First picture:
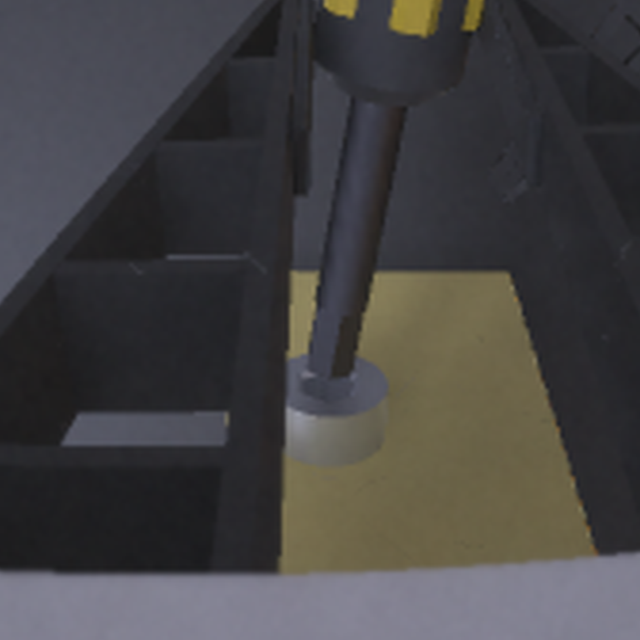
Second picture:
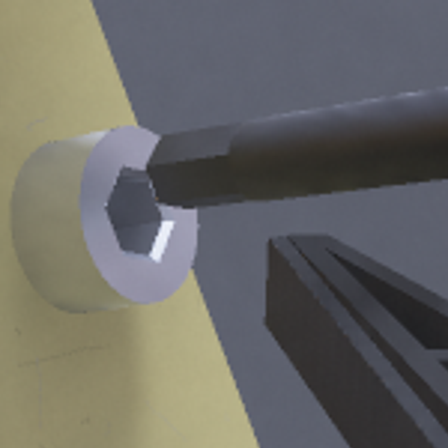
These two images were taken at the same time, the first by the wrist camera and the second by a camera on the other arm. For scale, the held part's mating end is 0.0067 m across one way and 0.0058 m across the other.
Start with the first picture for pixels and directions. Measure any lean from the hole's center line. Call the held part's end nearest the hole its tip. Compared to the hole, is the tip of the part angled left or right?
Left.

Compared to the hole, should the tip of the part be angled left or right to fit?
Right.

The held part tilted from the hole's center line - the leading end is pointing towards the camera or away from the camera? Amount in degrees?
0.6° towards

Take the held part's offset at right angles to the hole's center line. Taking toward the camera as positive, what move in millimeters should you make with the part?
-3 mm

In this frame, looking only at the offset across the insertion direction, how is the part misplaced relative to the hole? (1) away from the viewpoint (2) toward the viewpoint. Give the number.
2

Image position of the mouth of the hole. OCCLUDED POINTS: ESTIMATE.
x=329, y=383

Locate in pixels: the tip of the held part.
x=328, y=367

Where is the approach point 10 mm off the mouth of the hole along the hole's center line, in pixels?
x=331, y=319

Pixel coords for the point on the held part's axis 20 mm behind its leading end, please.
x=354, y=231

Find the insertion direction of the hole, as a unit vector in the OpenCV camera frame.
[-0.05, 0.95, 0.31]

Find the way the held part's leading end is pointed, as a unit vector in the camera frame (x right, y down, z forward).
[-0.18, 0.94, 0.29]

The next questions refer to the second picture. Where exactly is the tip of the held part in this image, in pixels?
x=170, y=173

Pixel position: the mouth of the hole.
x=140, y=214

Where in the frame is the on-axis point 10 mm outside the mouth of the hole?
x=233, y=197

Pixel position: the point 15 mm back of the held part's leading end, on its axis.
x=304, y=153

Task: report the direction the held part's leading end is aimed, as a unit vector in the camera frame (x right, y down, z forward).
[-0.58, 0.05, 0.81]

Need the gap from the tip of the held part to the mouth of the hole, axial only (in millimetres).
5

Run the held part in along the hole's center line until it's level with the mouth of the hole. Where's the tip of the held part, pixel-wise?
x=130, y=181

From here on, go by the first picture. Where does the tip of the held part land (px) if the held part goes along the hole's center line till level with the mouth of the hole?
x=327, y=396
